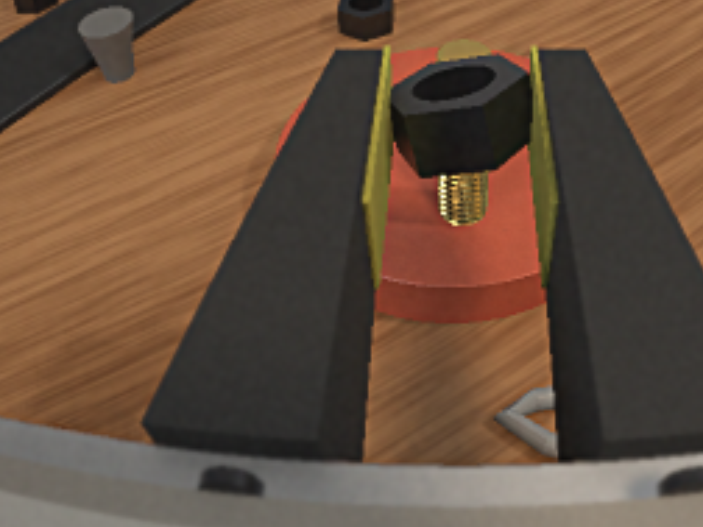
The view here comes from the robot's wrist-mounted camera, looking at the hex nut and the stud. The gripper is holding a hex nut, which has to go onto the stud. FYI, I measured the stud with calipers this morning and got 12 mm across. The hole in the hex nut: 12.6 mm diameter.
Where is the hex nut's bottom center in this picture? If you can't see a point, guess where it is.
(468, 144)
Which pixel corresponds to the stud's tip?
(464, 54)
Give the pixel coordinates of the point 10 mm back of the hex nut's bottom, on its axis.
(454, 83)
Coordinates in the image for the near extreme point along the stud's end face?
(464, 70)
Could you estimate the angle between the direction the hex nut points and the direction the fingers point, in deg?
105°
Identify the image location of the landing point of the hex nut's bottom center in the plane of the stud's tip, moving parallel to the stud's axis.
(467, 204)
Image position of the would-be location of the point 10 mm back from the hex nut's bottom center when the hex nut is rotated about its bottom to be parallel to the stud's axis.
(468, 91)
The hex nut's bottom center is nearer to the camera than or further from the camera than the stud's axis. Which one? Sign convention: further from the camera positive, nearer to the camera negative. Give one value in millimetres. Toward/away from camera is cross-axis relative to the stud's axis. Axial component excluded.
-42.6
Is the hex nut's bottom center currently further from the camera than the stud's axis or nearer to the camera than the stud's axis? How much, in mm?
nearer, 42.6 mm
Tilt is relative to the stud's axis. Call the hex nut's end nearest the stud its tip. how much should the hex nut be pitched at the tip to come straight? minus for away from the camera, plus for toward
-15°
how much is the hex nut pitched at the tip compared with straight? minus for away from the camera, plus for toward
+15°
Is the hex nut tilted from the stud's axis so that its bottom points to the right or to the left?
right
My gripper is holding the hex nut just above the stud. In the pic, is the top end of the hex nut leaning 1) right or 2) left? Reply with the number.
2
